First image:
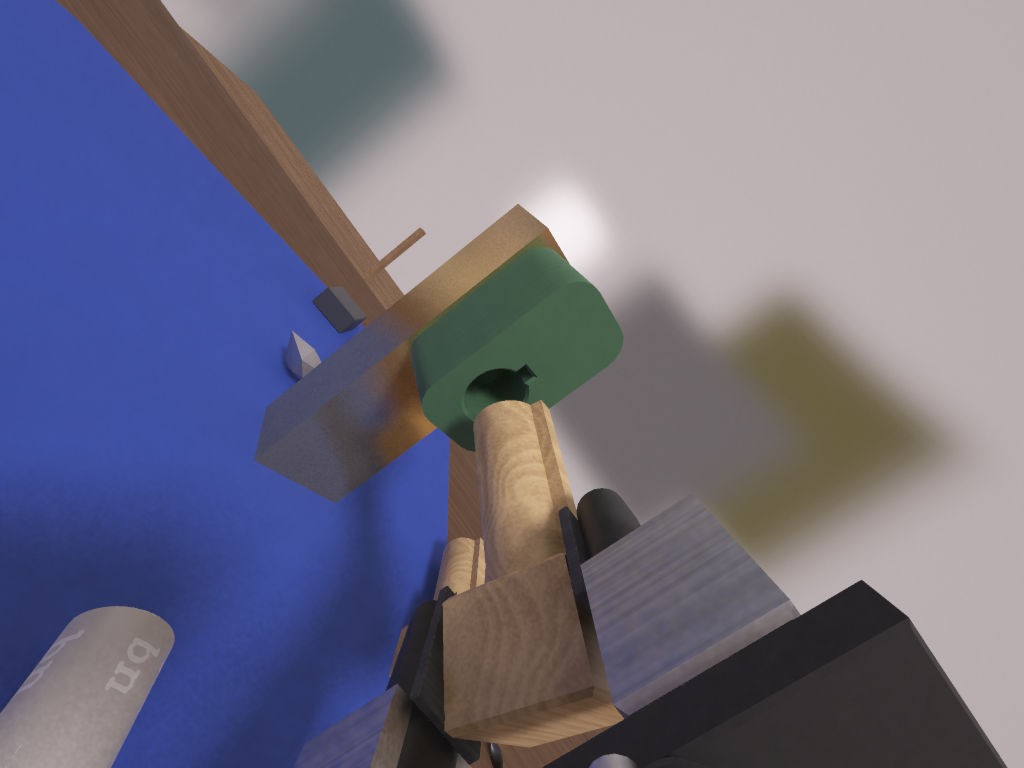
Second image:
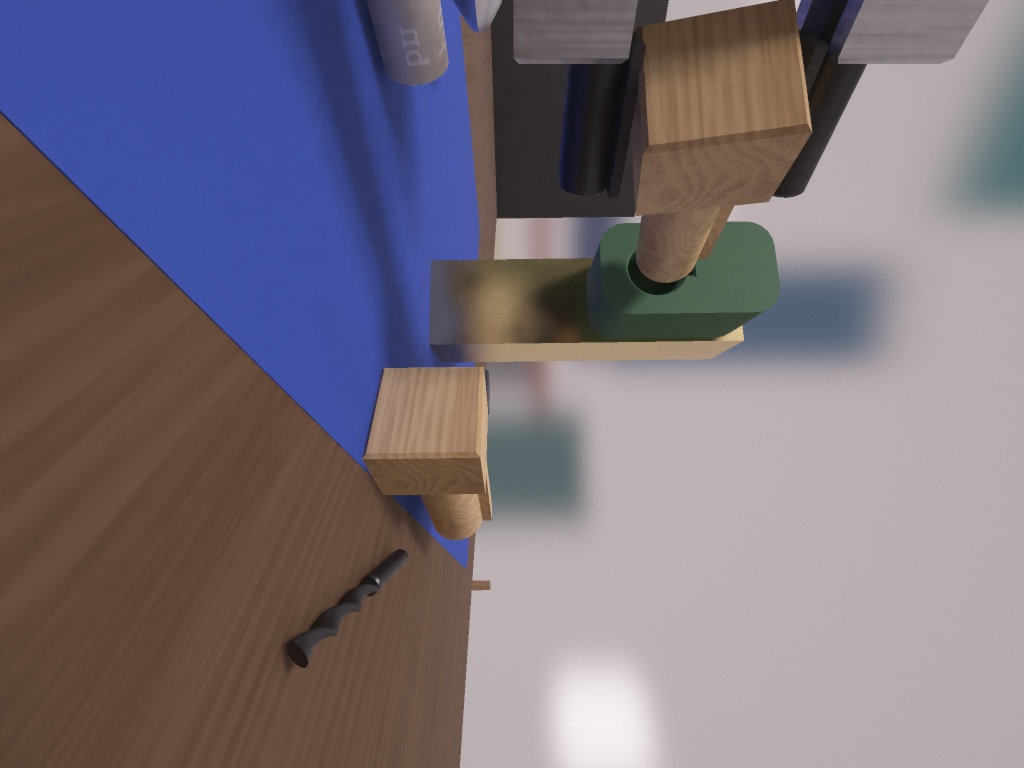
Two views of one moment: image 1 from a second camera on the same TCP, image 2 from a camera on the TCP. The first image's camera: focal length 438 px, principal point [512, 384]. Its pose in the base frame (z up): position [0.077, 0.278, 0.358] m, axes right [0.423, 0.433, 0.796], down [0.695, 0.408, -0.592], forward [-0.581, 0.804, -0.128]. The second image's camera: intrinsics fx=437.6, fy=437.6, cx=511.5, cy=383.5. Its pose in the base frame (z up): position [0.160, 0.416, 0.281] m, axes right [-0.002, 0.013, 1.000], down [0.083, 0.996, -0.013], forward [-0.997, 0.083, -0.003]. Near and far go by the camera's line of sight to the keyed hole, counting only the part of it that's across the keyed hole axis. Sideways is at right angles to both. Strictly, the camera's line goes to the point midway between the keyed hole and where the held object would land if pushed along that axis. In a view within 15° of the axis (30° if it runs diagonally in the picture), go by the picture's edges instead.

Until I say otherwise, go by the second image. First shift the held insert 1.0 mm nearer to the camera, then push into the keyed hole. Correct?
No. That move goes the wrong way. Swing the held insert's tail end 9° to the right and 7° further from the camera, pivoting on its tip. Shift the held insert 1.0 mm further from the camera. Then guide it straight in.

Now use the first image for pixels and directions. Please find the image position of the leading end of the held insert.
[506, 421]

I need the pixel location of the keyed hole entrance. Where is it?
[496, 397]

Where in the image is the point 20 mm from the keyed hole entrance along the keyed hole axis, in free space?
[514, 439]

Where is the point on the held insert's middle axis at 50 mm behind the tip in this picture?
[534, 593]

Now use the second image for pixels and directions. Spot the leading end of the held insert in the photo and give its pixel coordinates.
[665, 256]

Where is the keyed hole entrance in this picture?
[656, 267]

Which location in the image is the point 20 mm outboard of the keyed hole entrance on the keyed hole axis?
[676, 239]

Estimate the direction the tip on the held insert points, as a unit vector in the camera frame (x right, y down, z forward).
[0.20, 0.18, 0.96]

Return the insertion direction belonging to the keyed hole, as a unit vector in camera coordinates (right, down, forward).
[0.00, 0.19, 0.98]

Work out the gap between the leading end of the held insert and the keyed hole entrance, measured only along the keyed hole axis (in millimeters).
10.7 mm

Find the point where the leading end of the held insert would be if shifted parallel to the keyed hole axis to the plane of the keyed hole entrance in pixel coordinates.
[655, 270]

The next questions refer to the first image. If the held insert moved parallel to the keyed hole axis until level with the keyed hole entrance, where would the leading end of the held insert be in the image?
[496, 400]
